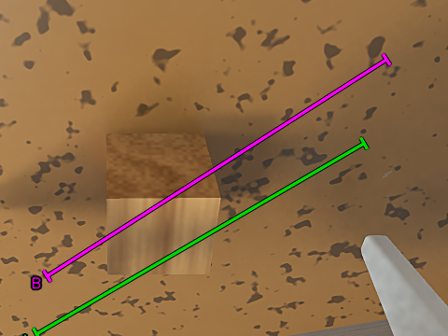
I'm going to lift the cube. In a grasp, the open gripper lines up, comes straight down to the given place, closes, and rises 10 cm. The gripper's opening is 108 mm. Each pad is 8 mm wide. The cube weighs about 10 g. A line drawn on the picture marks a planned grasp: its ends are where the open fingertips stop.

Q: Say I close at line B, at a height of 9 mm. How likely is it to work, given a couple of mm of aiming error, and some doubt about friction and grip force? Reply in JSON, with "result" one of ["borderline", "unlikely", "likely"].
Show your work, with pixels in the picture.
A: Open fingertips: (47, 276) and (386, 59)
Way in: clear.
The fingers overlap it by 16 mm from their tips.
Width at the pads: 36 mm
Once gripped, the pads press on it about 5° from head-on.
Weight: about 10 g
Center of mass: (156, 202), 4 mm horizontally from the middle of where it's gripped
The pads can hold that.
Answer: {"result": "likely"}
